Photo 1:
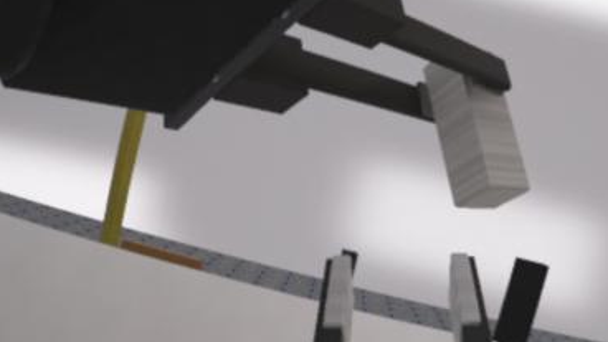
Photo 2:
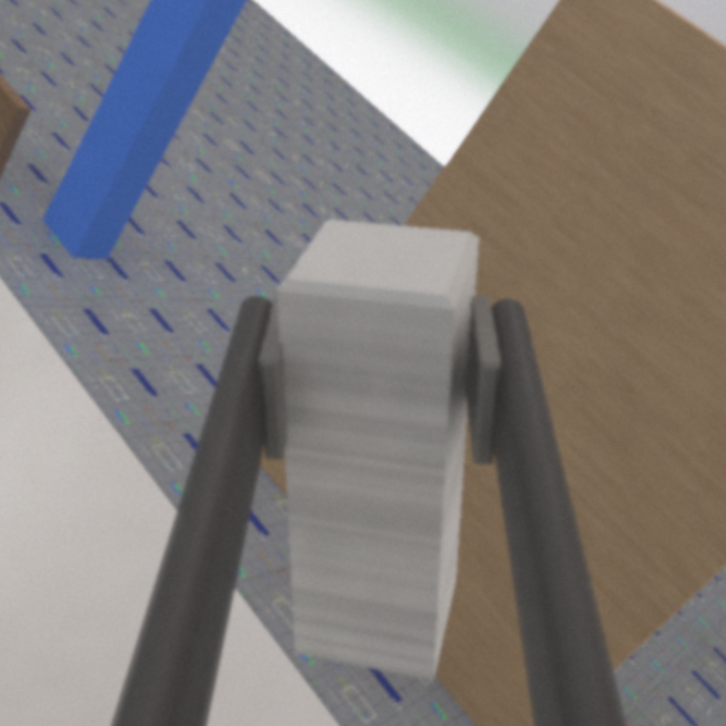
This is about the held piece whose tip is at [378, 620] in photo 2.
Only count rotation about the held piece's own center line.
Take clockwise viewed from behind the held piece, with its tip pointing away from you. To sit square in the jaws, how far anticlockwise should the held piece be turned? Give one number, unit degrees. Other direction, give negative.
11.6
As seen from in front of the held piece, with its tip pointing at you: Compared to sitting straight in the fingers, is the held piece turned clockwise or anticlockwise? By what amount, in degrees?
11.6° anticlockwise
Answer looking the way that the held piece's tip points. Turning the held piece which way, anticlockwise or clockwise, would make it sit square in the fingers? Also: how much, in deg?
11.6° anticlockwise
